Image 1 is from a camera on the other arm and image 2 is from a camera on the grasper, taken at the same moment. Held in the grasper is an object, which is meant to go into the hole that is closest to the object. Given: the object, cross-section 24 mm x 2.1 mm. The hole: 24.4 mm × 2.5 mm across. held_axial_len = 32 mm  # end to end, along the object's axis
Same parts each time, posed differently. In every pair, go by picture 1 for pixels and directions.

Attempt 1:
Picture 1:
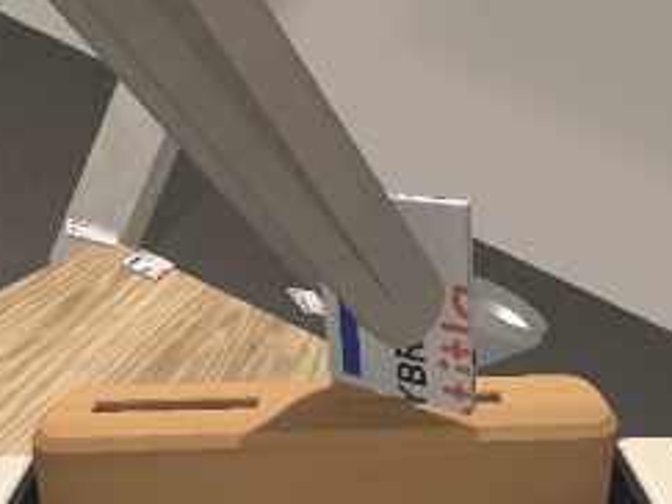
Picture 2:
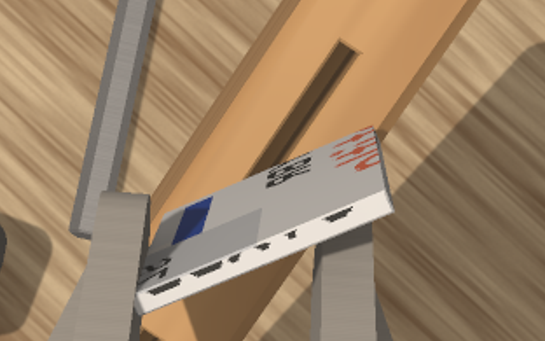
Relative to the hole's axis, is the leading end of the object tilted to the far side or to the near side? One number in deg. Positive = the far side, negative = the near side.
0.6
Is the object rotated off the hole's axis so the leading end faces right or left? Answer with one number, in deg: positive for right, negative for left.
4.5
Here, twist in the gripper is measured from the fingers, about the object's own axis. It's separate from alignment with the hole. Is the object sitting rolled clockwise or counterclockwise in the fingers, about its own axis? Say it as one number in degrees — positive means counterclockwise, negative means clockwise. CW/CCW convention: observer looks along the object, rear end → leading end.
28.0
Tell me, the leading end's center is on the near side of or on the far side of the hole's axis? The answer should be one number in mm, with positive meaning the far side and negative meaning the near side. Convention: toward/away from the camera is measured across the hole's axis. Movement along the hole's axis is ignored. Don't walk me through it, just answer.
-1.2

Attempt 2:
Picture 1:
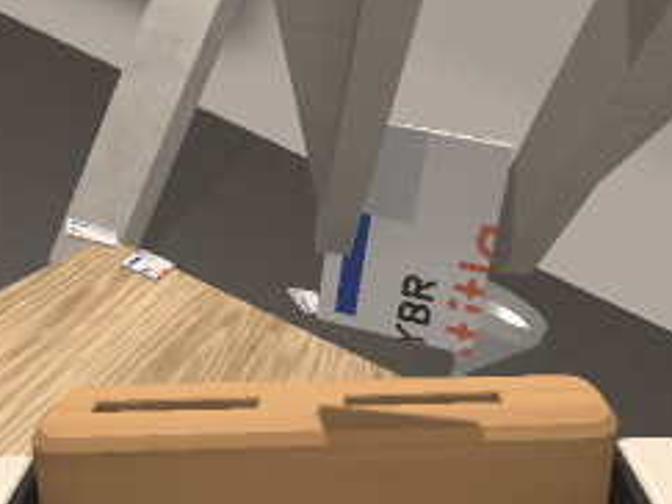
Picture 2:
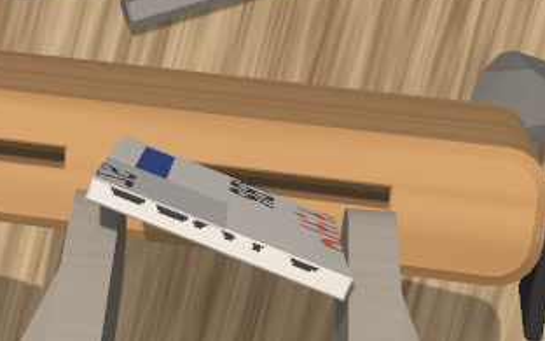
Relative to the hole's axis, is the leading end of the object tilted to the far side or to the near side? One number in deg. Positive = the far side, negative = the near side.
-1.3
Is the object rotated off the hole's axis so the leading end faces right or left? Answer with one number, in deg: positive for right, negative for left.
-7.6
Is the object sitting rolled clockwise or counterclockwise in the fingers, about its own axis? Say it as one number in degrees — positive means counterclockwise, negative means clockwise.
-17.7
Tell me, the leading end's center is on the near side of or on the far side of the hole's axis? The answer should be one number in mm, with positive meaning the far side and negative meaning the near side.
0.3

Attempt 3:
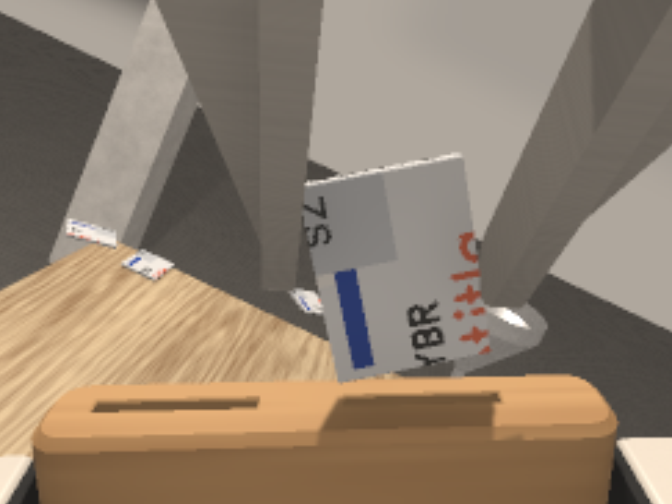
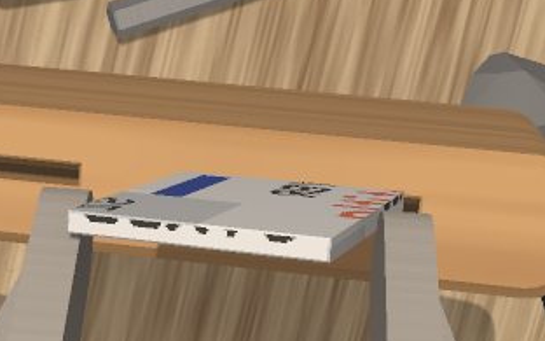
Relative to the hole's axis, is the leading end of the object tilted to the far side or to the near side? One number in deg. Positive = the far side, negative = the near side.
1.7
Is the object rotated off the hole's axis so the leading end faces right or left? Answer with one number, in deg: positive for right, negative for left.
10.6
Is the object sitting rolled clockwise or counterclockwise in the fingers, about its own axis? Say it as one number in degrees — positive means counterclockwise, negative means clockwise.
0.9
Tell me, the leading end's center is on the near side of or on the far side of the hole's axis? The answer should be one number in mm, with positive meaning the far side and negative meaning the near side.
1.3

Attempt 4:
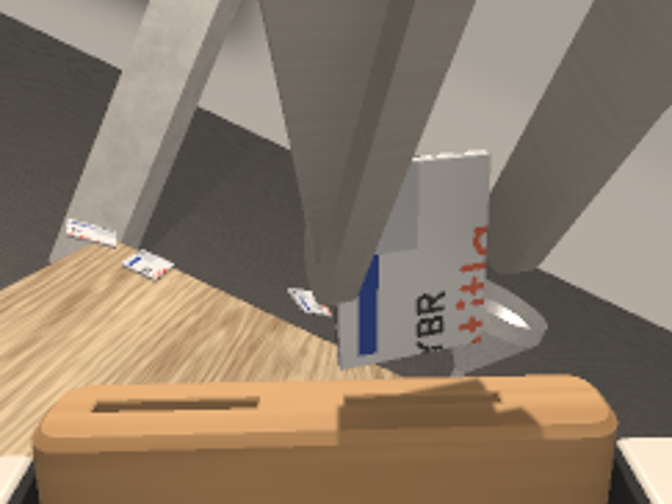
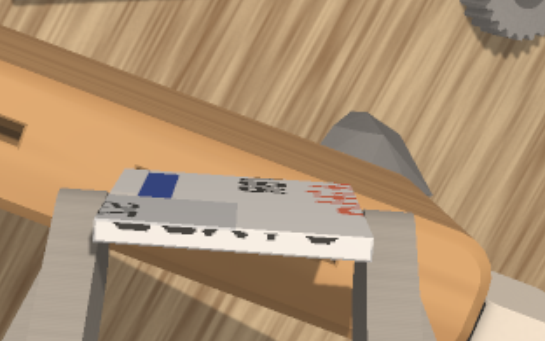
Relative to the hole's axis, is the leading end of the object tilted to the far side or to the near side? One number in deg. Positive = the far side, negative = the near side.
1.9
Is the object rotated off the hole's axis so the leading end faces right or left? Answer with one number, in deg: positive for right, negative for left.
0.7
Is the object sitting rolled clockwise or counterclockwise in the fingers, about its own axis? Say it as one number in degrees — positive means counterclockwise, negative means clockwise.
0.0
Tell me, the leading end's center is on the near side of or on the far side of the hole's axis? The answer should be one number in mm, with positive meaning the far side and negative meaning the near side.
3.6

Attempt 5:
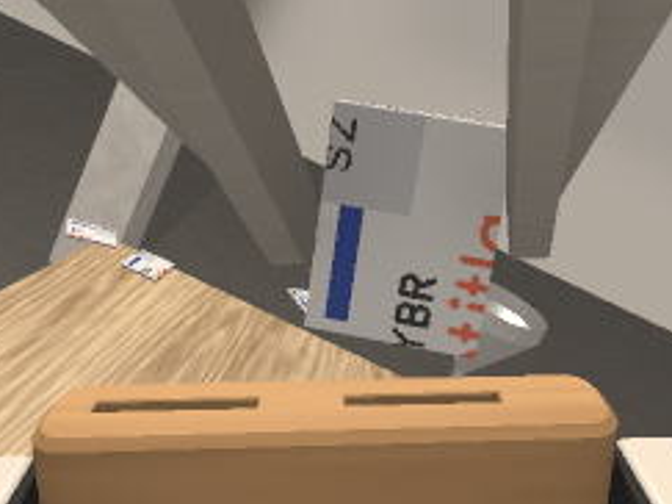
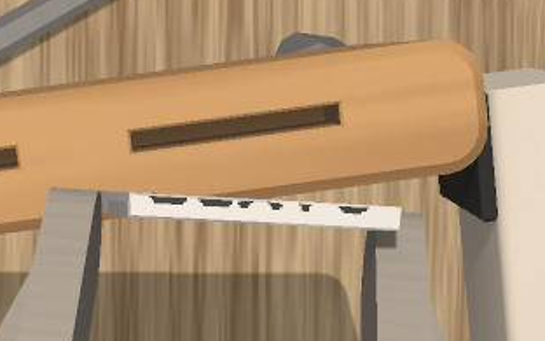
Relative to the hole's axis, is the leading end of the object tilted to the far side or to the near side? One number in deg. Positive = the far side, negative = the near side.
-4.5
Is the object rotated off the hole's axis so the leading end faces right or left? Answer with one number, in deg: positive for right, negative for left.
-7.1
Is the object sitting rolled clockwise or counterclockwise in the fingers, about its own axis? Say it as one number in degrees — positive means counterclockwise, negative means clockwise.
1.0
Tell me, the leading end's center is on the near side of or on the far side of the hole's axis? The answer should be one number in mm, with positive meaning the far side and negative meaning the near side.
-7.5

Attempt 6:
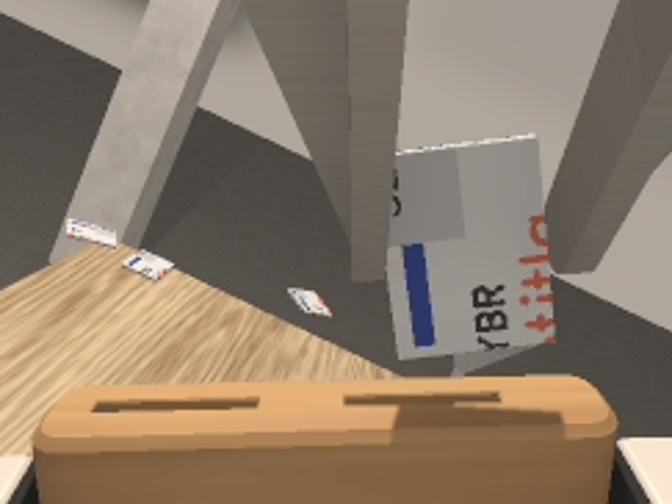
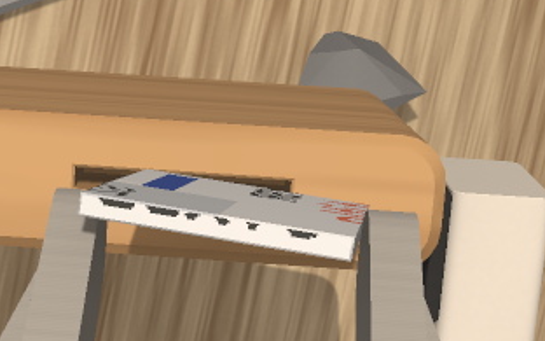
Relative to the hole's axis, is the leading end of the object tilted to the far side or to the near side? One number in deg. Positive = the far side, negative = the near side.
-2.5
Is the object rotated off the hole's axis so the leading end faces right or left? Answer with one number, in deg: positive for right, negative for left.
8.8
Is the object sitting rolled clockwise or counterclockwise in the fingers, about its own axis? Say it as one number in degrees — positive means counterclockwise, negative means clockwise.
-4.6
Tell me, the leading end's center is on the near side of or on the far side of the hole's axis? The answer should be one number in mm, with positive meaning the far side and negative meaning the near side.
2.1
